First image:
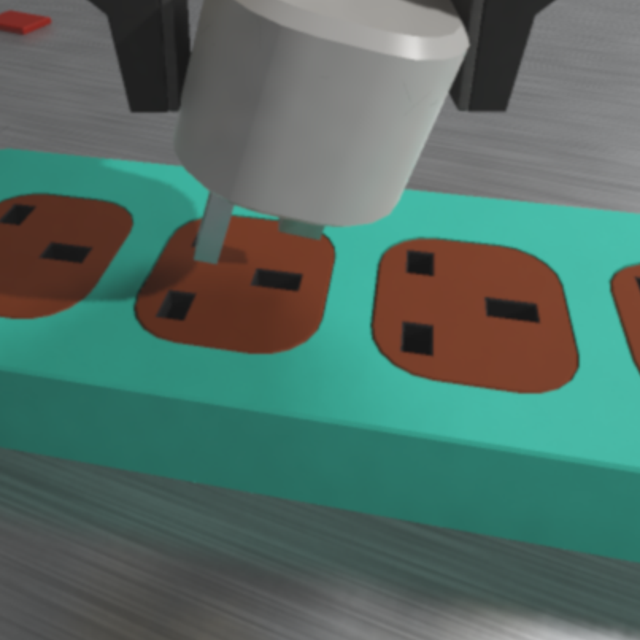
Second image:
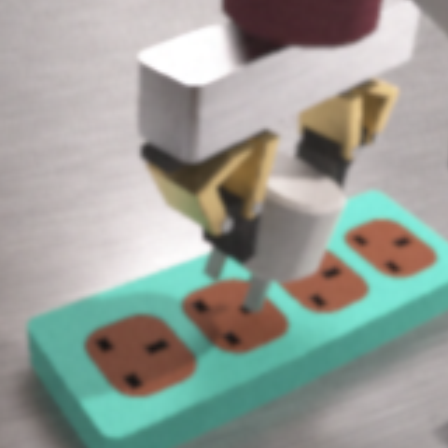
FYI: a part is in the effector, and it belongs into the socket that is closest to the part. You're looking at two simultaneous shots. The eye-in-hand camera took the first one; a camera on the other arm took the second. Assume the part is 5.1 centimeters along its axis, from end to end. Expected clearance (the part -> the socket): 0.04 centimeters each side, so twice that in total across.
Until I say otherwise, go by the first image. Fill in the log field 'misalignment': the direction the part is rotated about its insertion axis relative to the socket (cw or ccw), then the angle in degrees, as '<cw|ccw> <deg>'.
ccw 12
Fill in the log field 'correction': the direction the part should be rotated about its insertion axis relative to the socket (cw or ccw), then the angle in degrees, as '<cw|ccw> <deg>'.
cw 12
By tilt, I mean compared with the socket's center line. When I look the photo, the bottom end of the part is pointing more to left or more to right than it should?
left
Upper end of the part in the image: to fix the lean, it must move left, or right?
left
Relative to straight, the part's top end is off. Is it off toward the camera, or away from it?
toward
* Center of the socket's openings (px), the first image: (239, 274)
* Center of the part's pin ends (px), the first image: (260, 222)
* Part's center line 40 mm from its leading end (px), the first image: (322, 34)
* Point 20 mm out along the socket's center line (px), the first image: (237, 188)
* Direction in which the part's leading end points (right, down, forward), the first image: [-0.26, 0.81, 0.52]
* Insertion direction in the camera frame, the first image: [0.00, 0.88, 0.47]
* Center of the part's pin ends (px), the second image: (245, 286)
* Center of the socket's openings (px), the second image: (235, 314)
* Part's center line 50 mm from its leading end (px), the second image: (289, 177)
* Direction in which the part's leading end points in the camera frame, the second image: [-0.28, 0.82, 0.50]
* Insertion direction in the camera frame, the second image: [-0.04, 0.78, 0.63]
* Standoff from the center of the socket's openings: 12.6 mm
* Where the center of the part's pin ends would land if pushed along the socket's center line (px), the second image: (242, 309)
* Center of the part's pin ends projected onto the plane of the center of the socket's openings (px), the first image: (260, 276)
